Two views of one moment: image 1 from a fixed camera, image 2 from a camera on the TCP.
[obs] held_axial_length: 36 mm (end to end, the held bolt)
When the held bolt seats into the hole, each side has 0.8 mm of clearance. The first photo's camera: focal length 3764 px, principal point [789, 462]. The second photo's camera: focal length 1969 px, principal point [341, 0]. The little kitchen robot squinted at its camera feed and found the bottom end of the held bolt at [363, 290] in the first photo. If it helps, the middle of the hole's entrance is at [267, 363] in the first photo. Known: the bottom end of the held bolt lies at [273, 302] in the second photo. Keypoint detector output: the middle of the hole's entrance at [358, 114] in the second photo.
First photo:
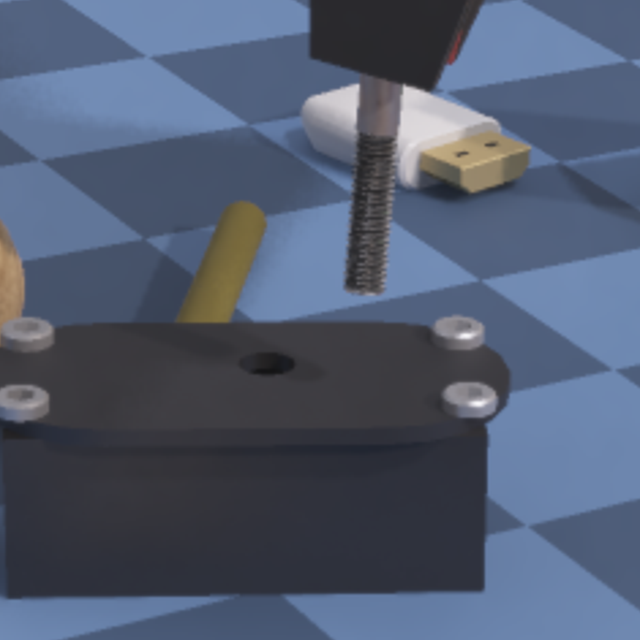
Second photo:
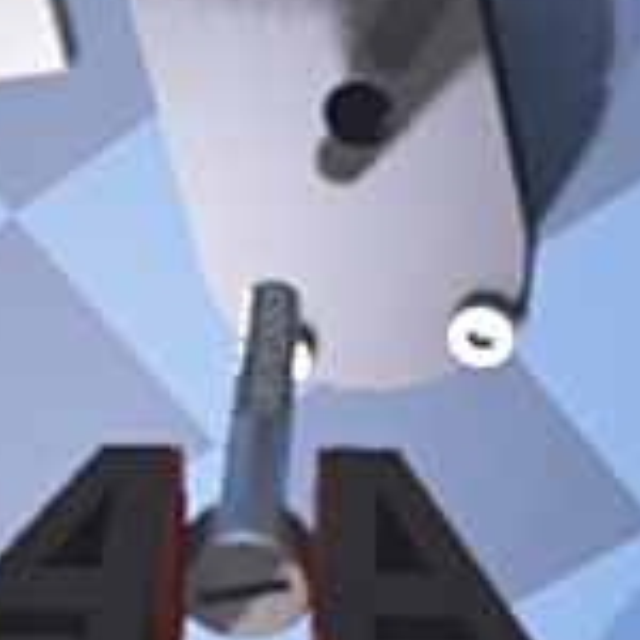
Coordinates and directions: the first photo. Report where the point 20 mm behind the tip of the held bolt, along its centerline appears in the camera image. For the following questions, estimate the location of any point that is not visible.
[378, 118]

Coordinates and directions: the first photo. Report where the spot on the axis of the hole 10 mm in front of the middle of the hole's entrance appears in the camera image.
[267, 284]

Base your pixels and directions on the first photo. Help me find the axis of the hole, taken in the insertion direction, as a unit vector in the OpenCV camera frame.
[-0.06, 0.90, 0.43]

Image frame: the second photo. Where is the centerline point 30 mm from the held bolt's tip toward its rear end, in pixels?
[249, 536]

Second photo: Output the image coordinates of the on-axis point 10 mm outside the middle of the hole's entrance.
[341, 164]

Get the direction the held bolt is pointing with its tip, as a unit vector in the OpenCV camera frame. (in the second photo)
[0.02, -0.41, 0.91]

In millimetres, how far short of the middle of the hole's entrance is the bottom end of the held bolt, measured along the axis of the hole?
13 mm

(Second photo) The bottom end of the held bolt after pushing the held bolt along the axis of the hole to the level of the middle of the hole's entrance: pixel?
[298, 231]

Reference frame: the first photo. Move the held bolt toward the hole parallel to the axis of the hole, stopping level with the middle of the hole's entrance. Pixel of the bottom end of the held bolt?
[362, 391]

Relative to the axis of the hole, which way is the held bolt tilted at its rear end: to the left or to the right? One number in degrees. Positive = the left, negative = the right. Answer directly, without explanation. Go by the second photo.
-8

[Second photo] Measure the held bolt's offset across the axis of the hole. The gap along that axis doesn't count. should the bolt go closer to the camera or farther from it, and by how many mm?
closer to the camera, 13 mm

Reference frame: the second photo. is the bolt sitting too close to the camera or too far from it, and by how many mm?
too far from the camera, 13 mm

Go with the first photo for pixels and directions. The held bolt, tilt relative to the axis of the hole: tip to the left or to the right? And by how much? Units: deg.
left, 4°

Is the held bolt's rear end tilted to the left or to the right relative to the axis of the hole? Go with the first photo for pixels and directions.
right
